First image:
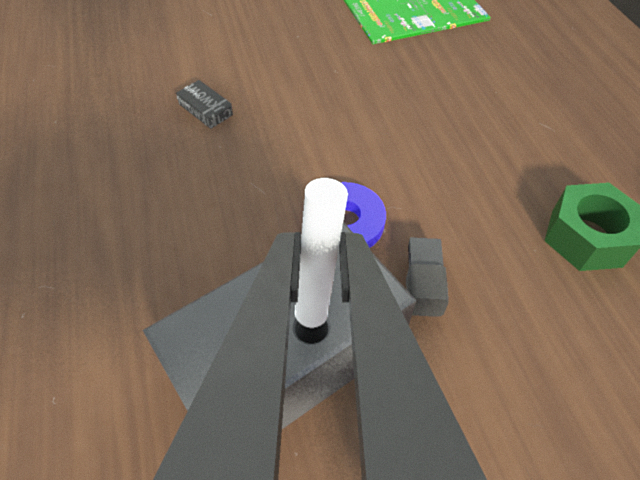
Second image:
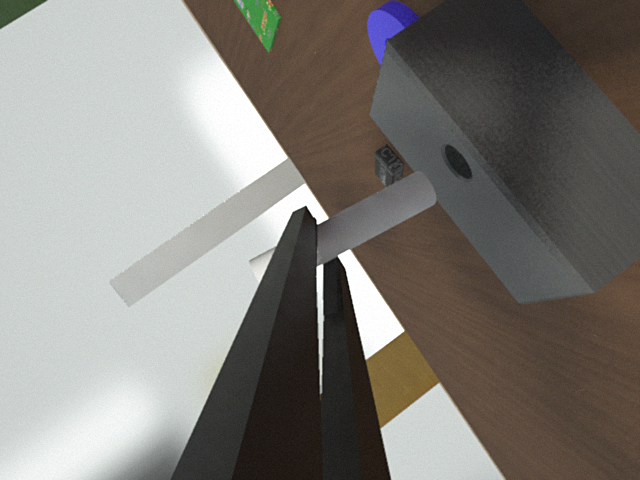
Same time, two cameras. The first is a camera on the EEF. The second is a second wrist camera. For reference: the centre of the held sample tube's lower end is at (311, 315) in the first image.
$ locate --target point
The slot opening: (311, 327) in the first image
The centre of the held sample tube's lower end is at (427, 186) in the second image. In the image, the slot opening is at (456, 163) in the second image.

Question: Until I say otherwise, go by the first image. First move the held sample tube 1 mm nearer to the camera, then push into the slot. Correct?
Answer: No. That move goes the wrong way. Tilt the held sample tube's tail end 5° to the left and 7° nearer to the camera, pivoting on its leading end. Shift the held sample tube 1 mm further from the camera. Then guide it straight in.
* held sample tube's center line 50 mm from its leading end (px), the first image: (323, 213)
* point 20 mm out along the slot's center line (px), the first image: (310, 301)
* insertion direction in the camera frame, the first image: [0.00, 0.58, 0.81]
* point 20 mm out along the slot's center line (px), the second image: (405, 200)
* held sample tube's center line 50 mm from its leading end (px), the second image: (281, 264)
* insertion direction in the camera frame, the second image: [0.81, -0.58, 0.12]
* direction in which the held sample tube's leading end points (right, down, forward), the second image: [0.88, -0.47, 0.04]
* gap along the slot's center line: 12 mm
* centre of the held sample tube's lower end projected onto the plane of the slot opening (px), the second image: (458, 164)
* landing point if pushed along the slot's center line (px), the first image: (311, 330)
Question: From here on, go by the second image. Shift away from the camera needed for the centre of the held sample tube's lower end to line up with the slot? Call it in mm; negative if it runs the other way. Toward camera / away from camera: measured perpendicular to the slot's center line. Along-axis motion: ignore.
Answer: 1
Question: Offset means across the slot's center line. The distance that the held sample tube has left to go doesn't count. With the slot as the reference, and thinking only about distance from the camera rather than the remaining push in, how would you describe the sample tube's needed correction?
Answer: Further from the camera
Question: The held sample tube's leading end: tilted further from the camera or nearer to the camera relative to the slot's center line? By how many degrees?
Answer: nearer, 4°
